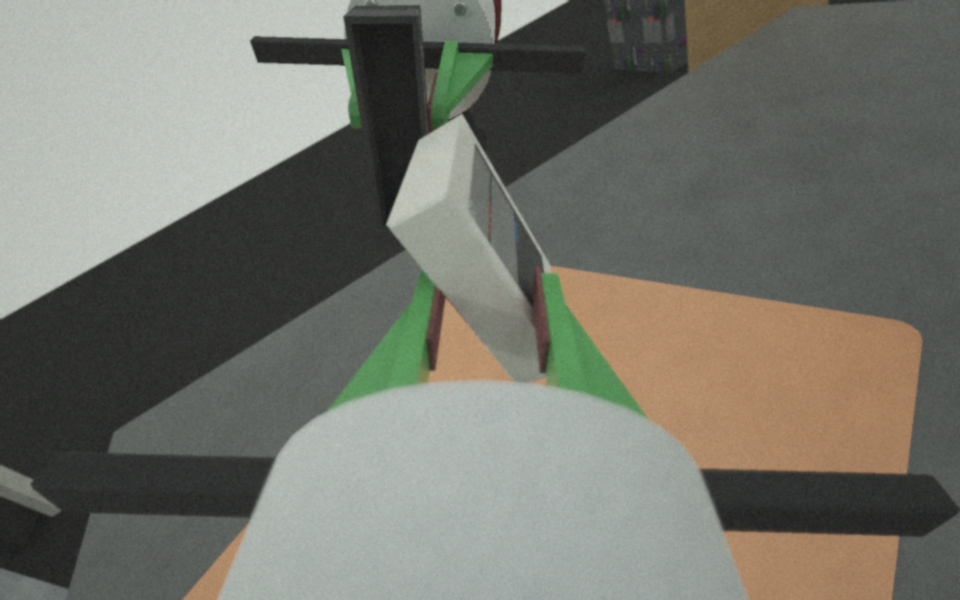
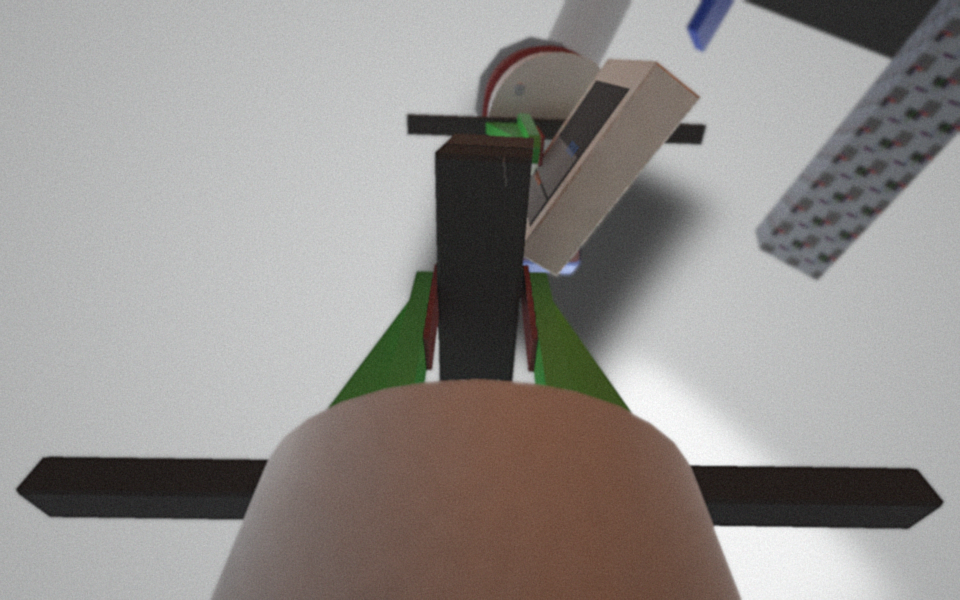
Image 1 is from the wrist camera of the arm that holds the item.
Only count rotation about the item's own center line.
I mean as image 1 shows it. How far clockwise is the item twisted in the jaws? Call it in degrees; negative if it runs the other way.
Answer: -30
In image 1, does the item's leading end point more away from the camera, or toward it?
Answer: Away
